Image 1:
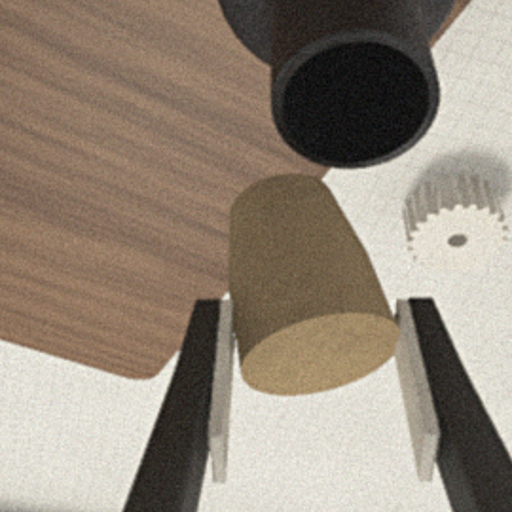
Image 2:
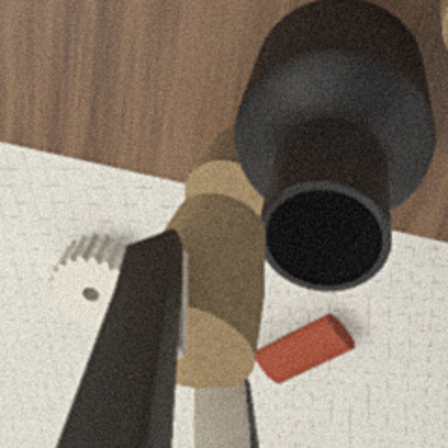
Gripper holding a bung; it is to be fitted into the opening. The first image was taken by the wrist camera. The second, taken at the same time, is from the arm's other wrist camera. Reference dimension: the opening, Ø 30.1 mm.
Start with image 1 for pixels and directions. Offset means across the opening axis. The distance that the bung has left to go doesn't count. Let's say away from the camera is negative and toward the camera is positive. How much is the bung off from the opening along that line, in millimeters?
-21 mm
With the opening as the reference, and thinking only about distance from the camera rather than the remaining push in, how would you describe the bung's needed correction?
Closer to the camera
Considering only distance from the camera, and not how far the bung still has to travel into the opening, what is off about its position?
It is too far from the camera
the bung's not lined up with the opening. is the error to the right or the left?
to the left
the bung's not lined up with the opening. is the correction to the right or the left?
to the right
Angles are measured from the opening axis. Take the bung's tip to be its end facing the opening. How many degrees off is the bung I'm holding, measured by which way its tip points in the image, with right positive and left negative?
-11°
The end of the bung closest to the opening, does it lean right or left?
It leans left.
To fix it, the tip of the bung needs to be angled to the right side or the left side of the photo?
It needs to be angled to the right side.
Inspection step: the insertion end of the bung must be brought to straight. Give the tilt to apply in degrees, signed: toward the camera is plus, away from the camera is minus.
-9°
